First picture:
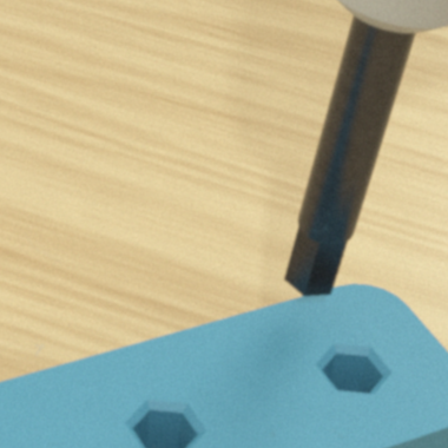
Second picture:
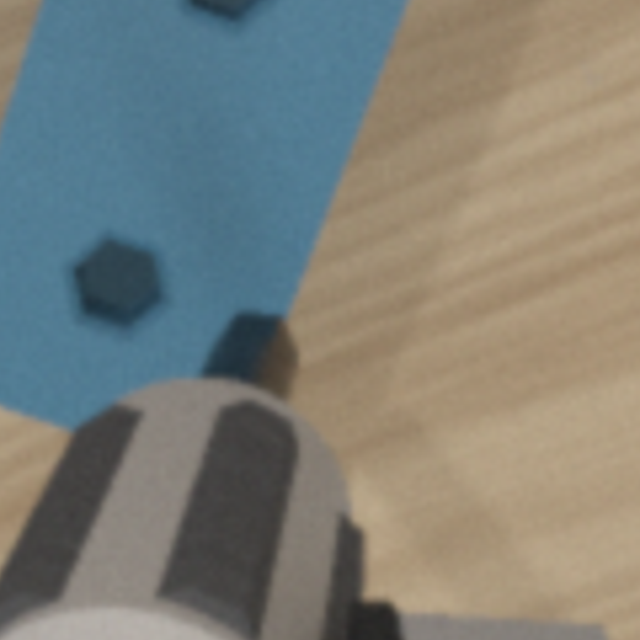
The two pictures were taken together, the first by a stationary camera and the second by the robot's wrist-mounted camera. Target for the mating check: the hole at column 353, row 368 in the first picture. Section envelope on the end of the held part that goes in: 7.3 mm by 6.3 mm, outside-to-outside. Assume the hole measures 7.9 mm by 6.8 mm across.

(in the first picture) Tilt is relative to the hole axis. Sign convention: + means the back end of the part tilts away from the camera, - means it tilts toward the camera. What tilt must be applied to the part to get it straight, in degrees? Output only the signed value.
+4
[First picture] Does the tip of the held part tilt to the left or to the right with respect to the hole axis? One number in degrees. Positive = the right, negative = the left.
-4
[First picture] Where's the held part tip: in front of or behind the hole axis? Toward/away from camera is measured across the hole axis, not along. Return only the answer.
Behind
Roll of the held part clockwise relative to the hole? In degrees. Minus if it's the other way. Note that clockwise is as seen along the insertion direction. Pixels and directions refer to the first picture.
-16
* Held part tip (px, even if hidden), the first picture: (310, 280)
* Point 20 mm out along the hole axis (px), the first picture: (381, 246)
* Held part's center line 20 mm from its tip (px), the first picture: (343, 164)
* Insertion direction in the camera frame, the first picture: [-0.12, 0.74, 0.66]
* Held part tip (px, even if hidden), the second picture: (256, 349)
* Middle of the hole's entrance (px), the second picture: (118, 286)
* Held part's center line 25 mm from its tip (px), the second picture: (231, 430)
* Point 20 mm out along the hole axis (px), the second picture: (109, 349)
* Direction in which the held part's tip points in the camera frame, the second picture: [0.12, -0.38, 0.92]
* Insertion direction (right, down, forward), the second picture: [0.03, -0.41, 0.91]
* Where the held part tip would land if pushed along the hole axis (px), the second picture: (255, 334)
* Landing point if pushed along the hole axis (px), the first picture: (304, 307)
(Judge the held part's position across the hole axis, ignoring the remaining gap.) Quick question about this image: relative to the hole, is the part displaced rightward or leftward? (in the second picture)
It's displaced rightward.
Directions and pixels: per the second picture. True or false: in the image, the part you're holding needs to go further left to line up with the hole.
True
